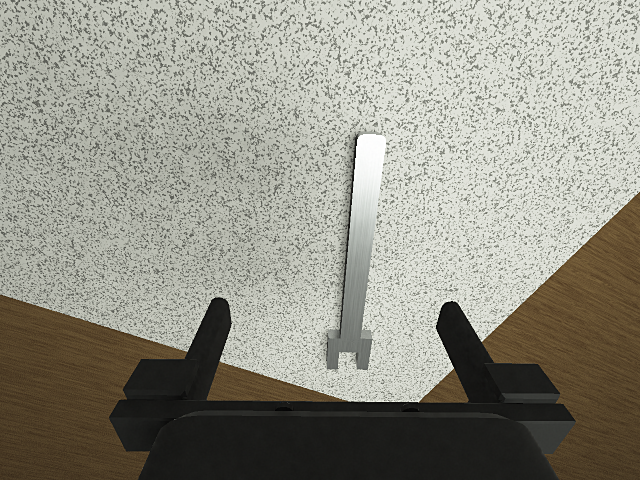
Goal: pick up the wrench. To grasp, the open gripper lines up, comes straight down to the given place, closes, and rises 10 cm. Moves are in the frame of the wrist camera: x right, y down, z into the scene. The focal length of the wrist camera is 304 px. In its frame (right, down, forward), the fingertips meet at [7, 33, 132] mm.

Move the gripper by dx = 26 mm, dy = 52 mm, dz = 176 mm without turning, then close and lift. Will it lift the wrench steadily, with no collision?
No.
